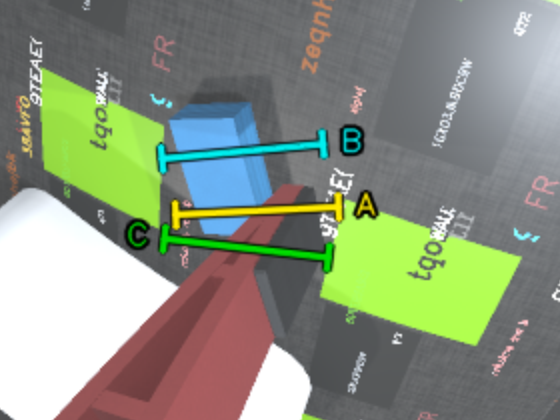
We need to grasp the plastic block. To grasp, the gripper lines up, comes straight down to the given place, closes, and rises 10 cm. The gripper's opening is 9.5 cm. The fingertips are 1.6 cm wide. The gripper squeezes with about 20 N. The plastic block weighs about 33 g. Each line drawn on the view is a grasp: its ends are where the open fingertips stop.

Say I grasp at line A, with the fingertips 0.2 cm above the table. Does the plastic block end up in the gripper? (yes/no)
yes
